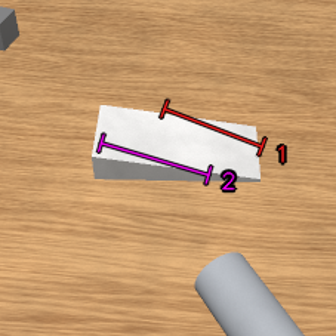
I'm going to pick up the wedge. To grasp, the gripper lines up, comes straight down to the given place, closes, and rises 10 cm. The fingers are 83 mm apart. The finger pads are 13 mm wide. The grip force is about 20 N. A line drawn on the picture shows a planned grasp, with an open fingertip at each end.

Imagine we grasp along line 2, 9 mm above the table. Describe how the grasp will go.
A finger hits the wedge on the way in.
